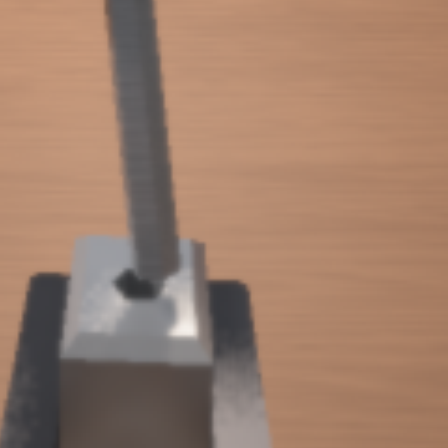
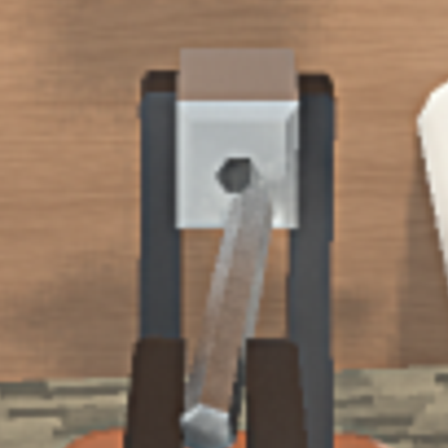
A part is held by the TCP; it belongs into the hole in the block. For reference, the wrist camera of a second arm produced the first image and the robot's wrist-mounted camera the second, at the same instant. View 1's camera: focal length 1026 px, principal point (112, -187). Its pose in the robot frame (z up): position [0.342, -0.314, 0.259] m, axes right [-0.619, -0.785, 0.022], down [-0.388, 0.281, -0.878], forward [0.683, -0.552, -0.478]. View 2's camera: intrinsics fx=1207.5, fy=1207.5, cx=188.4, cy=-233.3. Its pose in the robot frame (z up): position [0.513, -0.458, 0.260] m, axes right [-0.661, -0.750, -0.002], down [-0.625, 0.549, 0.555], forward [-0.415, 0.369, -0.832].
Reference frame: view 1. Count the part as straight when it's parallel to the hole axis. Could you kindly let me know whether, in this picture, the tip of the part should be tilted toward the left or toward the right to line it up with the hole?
The tip should be tilted toward the left.

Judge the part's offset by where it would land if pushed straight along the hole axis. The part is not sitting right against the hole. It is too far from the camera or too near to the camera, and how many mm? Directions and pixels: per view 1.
Too near to the camera, by 2.2 mm.

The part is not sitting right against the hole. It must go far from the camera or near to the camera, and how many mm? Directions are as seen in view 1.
Far from the camera, by 2.2 mm.

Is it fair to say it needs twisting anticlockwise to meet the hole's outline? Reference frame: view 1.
Yes

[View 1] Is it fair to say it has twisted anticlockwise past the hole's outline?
No

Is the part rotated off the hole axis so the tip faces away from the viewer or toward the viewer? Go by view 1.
Toward

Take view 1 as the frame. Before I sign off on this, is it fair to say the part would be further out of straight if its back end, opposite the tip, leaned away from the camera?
Yes
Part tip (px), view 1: (156, 271)
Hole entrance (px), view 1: (139, 284)
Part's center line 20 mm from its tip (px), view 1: (139, 102)
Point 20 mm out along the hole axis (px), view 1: (143, 133)
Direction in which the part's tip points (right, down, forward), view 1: [0.10, 0.99, 0.03]
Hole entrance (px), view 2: (238, 176)
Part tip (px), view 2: (253, 205)
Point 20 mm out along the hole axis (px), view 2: (241, 277)
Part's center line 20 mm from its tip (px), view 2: (237, 283)
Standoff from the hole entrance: 3.5 mm
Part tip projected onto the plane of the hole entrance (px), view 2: (252, 189)
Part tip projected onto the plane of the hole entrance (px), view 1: (156, 297)
